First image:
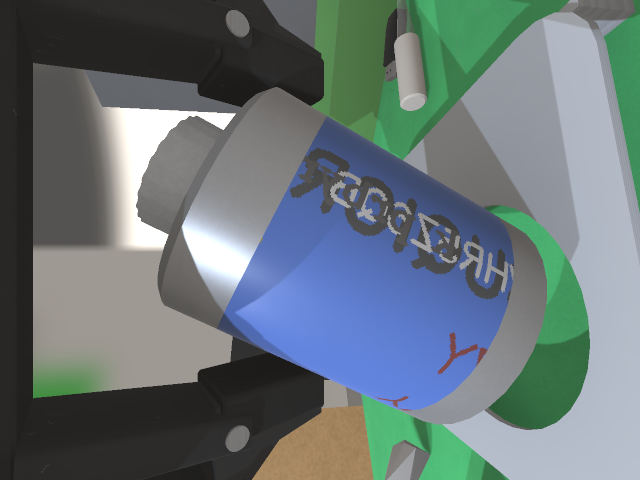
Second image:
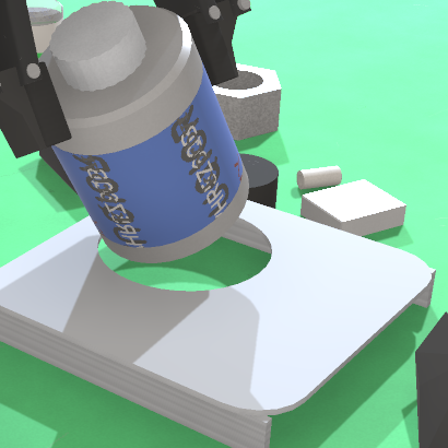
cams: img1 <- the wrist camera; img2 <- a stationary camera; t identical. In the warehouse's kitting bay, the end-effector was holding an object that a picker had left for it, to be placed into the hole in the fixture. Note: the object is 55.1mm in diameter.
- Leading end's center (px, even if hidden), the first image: (453, 315)
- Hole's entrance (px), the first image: (486, 308)
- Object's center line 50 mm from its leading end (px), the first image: (290, 230)
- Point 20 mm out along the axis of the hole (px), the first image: (422, 310)
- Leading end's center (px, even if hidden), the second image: (174, 205)
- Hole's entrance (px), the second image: (184, 246)
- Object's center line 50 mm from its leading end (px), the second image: (125, 102)
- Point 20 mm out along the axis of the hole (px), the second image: (186, 195)
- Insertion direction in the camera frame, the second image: [0.02, 0.85, 0.52]
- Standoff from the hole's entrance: 13.8 mm
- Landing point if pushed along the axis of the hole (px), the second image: (172, 240)
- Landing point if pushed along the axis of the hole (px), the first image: (500, 313)

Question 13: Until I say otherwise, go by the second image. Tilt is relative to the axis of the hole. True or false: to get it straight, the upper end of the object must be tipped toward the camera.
False

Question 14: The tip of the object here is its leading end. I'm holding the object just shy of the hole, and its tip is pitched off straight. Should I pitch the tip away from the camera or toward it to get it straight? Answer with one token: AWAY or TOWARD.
TOWARD

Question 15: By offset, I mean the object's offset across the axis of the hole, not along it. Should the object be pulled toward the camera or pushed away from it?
pulled

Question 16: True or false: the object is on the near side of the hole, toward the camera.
False

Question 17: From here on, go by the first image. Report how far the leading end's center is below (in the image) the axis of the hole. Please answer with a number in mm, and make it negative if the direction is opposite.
1.5

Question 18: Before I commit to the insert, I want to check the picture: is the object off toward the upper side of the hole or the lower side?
It's off toward the lower side in the picture.

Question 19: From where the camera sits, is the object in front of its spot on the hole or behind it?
in front

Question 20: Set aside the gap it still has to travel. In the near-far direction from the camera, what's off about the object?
It's too near the camera.

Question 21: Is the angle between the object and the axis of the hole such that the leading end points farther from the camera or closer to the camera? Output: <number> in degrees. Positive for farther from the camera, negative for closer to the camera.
9

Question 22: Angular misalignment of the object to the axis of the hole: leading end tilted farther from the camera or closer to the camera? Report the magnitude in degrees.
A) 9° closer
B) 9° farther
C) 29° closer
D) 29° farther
B
